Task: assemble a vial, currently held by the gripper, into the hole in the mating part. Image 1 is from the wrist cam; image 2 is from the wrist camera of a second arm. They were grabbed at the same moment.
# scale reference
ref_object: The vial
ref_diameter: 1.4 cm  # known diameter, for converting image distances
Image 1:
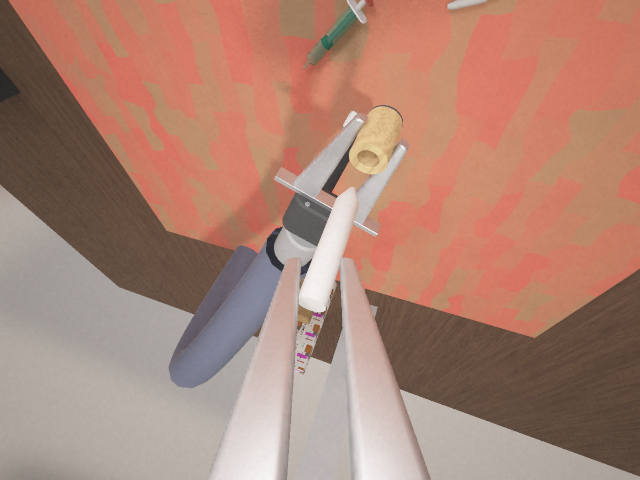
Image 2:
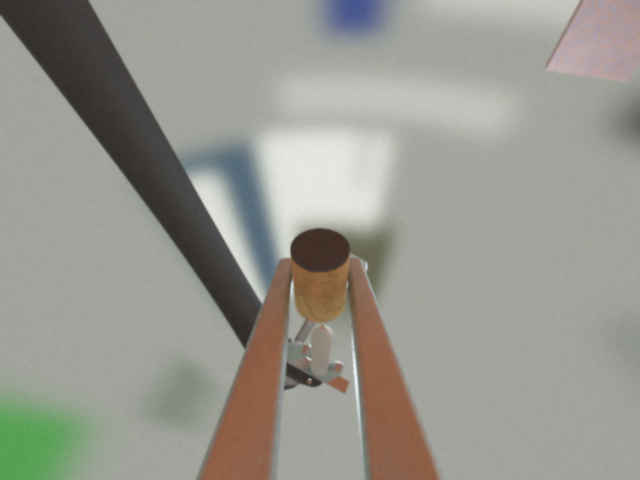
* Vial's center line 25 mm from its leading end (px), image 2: [321, 342]
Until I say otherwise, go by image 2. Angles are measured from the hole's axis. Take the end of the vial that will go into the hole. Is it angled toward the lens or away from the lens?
Toward the lens
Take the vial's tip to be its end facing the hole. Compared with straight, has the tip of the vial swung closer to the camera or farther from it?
closer
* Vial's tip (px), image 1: [352, 188]
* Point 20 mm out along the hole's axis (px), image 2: [319, 322]
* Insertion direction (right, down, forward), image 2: [0.00, -0.75, -0.67]
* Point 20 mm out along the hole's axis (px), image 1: [358, 182]
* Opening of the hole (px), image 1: [367, 159]
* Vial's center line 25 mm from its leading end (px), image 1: [341, 218]
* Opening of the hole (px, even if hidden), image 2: [319, 300]
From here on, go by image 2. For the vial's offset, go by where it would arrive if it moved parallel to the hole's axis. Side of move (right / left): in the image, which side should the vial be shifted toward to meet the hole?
Left
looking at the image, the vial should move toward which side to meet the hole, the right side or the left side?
the left side
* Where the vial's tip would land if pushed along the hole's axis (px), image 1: [366, 157]
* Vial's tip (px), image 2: [322, 327]
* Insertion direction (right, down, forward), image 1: [0.38, -0.82, 0.43]
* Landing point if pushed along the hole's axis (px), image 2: [323, 299]
